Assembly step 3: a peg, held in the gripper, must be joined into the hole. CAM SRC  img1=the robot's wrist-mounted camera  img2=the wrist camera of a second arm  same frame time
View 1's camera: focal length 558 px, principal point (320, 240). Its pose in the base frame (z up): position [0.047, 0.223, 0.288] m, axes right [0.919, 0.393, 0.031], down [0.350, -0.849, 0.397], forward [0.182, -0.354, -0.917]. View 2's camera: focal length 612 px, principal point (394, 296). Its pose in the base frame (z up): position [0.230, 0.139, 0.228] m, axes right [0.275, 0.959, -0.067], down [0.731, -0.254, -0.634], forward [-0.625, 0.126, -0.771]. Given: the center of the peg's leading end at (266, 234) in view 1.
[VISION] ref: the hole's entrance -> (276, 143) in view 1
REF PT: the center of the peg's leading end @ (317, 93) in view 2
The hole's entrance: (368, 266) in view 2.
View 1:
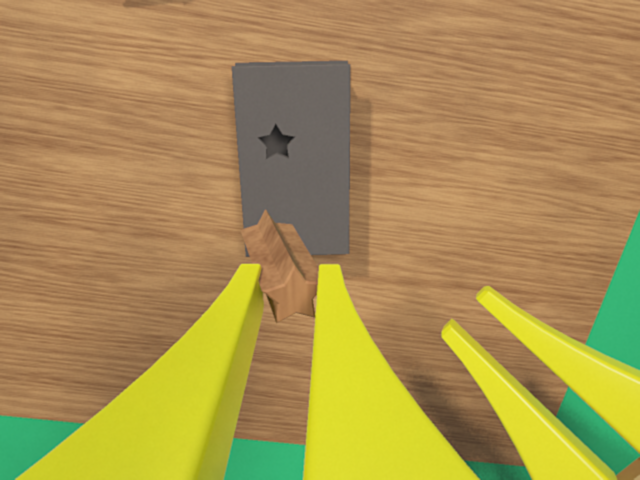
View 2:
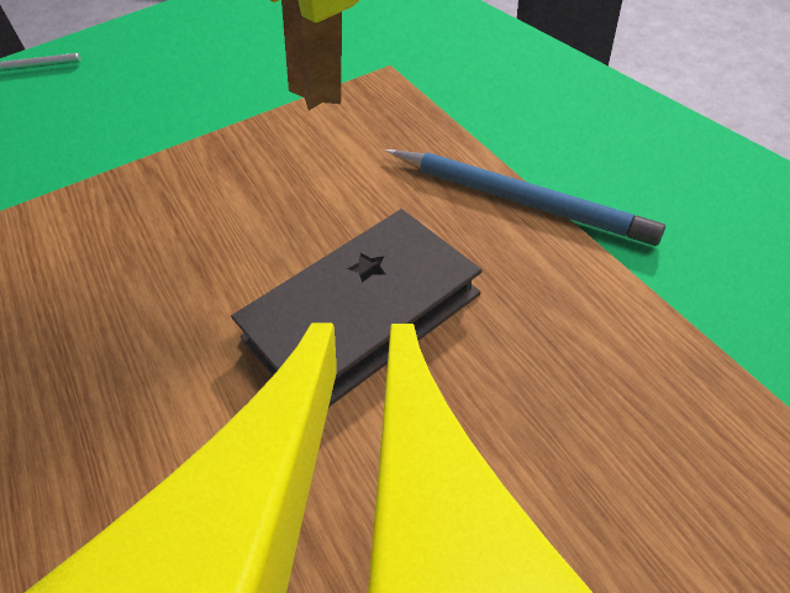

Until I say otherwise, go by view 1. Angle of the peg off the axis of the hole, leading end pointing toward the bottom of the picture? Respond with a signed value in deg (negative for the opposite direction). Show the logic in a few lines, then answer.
Leading end at (266, 234)
30 mm back along its center line: (285, 275)
If it were straight, that would be at (260, 278)
The difference has a component of 1.4 px toward the top of the picture
At about 3.36 px/mm, that's 1.4 / 3.36 = 0.4 mm
Its back end leans asin(0.4 / 30) = 1° that way, so its leading end points toward the bottom of the picture
Final answer: 1
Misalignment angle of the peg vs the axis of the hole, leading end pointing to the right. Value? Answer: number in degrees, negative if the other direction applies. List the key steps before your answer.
Leading end at (266, 234)
30 mm back along its center line: (285, 275)
If it were straight, that would be at (260, 278)
The difference has a component of 25.3 px to the right
At about 3.77 px/mm, that's 25.3 / 3.77 = 6.7 mm
Its back end leans asin(6.7 / 30) = 13° that way, so its leading end points to the left
Final answer: -13
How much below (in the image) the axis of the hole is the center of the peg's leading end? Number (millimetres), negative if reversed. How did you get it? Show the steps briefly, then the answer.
Leading end at (266, 234), hole at (276, 143)
Gap along the axis ≈ 84.8 mm
Pushed straight in, it lands at (277, 162)
Its miss has a component of 18.7 px toward the bottom of the picture
Scale that way ≈ 2.17 px/mm
Offset = 18.7 / 2.17 = 8.6 mm
Final answer: 8.6
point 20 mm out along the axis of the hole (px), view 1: (274, 154)
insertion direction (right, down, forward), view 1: [-0.03, -0.40, 0.92]
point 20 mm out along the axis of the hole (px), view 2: (362, 232)
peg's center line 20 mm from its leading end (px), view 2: (315, 35)
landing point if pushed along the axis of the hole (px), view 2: (351, 277)
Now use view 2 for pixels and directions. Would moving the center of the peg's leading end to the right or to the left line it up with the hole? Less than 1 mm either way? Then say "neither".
right
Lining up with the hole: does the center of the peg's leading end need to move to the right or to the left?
right
